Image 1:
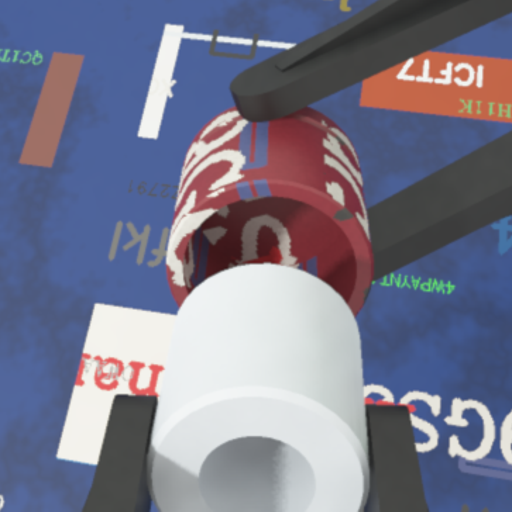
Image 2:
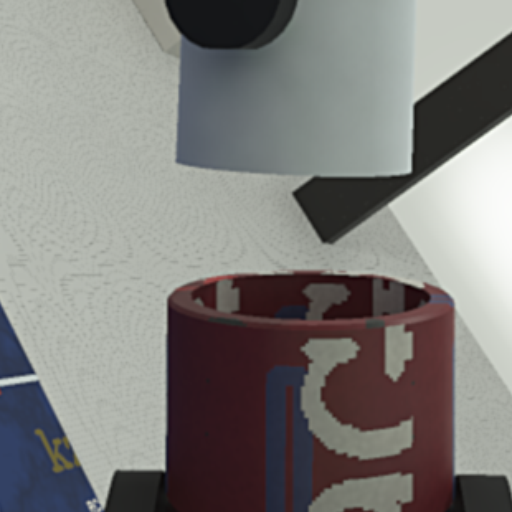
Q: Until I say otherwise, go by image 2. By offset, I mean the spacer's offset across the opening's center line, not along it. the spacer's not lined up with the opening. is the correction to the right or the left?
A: to the right
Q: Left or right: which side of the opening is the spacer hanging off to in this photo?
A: left
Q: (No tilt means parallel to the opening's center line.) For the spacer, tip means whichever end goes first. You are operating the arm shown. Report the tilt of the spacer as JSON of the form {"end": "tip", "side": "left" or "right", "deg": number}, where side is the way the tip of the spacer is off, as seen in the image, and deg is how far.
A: {"end": "tip", "side": "left", "deg": 2}
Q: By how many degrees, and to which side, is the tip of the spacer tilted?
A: 2° to the left
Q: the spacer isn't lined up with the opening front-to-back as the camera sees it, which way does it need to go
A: forward, toward the camera
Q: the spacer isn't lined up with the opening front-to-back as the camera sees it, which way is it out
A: back, away from the camera
